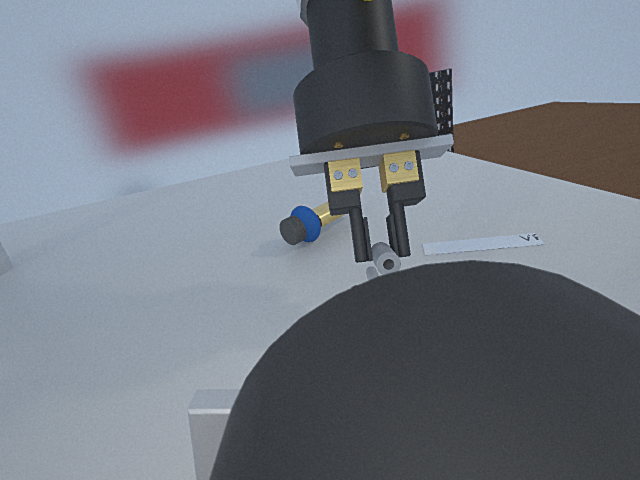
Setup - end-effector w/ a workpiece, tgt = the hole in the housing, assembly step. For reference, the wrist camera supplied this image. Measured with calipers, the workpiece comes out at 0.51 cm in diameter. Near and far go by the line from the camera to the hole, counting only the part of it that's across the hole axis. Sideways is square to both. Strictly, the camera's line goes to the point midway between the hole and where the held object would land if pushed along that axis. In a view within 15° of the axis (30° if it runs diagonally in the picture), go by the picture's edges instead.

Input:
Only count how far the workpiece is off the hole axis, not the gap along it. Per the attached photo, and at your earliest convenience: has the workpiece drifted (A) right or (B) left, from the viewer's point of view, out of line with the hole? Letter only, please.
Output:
B
